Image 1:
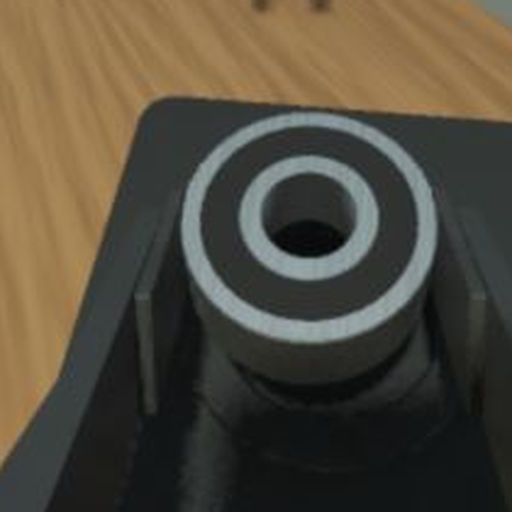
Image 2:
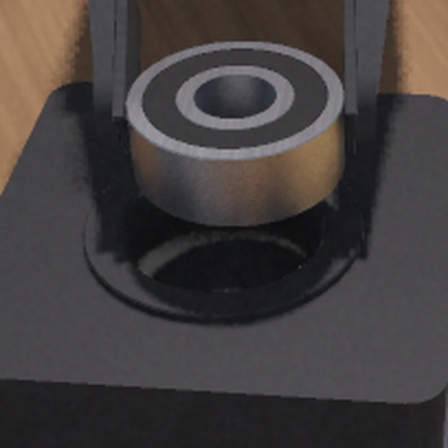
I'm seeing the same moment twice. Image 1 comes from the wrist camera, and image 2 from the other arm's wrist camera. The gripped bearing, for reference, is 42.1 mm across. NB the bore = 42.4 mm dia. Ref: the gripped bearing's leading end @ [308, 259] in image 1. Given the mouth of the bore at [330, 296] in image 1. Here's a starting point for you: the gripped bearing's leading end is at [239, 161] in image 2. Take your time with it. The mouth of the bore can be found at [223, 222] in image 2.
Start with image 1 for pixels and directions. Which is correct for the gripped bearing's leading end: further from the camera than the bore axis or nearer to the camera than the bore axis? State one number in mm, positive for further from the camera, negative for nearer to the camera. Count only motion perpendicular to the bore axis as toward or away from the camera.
-0.6

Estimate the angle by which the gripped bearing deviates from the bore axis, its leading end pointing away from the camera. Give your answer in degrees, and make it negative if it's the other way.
0
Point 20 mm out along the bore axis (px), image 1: [333, 242]
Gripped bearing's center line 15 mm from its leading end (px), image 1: [309, 214]
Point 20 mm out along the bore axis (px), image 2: [216, 141]
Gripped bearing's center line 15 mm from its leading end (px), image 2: [235, 96]
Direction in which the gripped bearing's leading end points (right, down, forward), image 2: [0.03, 0.74, 0.68]
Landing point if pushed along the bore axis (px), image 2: [243, 220]
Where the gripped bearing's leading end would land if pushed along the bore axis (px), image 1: [308, 299]

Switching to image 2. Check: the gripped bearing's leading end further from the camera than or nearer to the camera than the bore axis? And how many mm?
Further, 0.1 mm

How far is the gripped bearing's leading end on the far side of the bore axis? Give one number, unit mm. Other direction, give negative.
0.1
